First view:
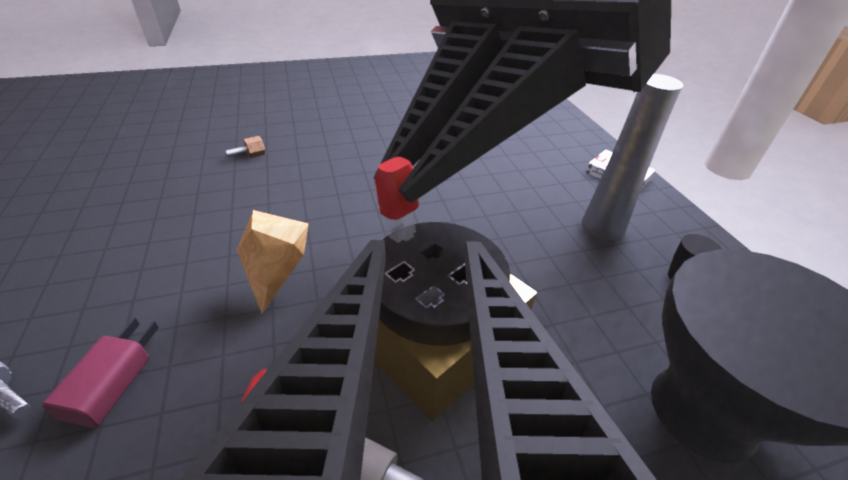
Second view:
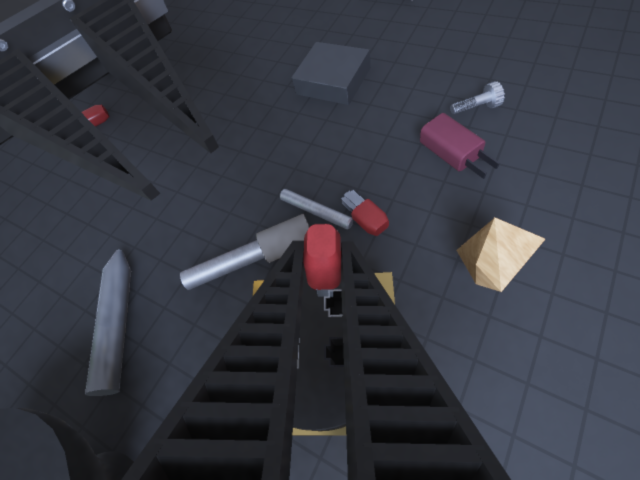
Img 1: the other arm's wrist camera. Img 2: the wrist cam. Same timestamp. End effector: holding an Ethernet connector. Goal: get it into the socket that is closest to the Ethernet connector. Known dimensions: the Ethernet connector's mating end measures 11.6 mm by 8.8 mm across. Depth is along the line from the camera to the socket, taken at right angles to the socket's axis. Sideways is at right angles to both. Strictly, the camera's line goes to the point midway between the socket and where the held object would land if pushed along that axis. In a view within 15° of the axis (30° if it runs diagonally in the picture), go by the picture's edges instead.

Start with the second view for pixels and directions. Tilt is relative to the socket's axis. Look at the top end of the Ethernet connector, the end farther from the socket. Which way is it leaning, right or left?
Right
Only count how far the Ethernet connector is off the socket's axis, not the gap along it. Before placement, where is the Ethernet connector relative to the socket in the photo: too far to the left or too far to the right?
It's too far to the left.
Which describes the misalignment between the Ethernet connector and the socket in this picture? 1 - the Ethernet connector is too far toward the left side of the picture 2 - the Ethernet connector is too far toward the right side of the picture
1
